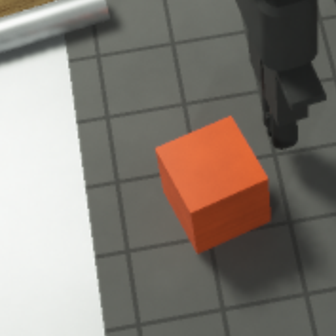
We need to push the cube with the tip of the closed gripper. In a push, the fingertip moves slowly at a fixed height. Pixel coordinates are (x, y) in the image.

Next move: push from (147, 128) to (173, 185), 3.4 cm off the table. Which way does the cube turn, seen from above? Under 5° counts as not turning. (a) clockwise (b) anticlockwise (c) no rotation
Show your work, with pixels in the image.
In the image, it goes mostly down.
The center of mass is at (214, 185). Projected to the push's height, it's at (212, 176).
The push's line passes left of the center of mass.
Pushing down, left of the center of mass, turns it counterclockwise.
Answer: b
